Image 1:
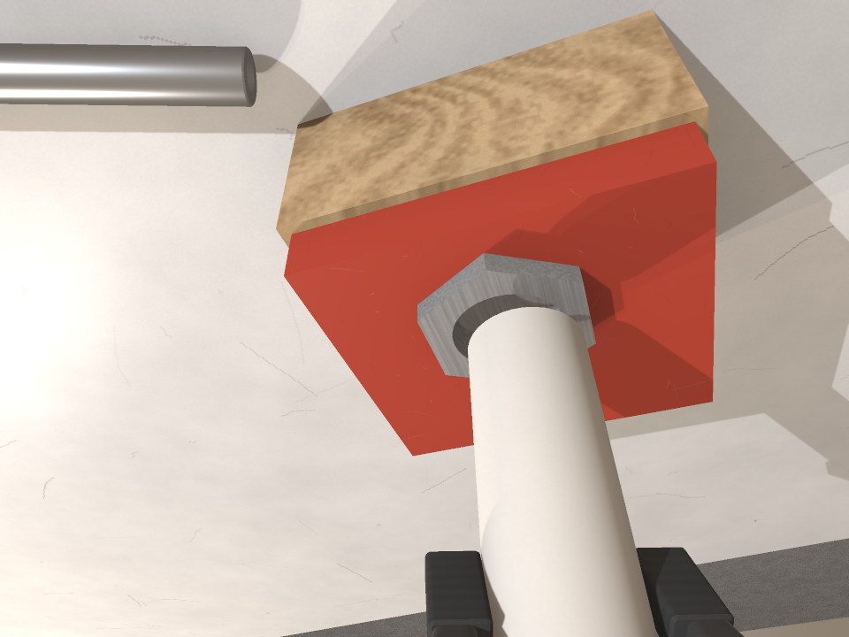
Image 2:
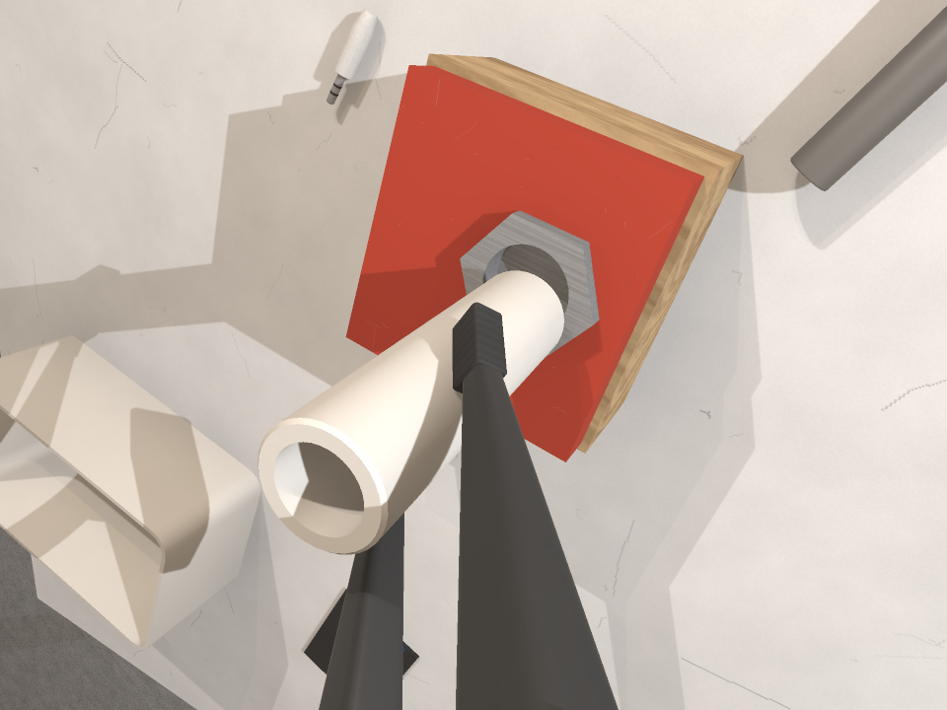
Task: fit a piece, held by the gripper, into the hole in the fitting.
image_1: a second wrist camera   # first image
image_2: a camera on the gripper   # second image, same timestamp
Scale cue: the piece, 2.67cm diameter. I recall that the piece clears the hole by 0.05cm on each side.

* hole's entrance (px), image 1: x=508, y=333
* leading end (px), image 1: x=525, y=348
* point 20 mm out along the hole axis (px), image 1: x=518, y=401
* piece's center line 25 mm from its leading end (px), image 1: x=539, y=440
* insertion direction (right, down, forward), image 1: [-0.02, -0.75, 0.66]
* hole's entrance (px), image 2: x=524, y=290
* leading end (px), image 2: x=519, y=316
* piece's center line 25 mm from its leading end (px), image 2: x=484, y=346
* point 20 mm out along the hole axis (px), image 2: x=494, y=309
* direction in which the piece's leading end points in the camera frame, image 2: [0.41, -0.35, 0.84]
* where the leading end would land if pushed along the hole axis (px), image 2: x=531, y=307
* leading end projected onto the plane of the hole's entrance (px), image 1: x=521, y=319
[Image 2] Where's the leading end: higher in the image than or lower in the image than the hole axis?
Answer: lower
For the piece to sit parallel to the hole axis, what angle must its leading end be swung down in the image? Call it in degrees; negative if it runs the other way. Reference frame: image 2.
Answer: 1
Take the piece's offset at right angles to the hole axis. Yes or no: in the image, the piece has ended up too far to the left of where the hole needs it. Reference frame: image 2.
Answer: No
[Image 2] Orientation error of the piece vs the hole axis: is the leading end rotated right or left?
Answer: left
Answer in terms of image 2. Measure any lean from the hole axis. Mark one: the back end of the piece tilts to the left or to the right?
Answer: right
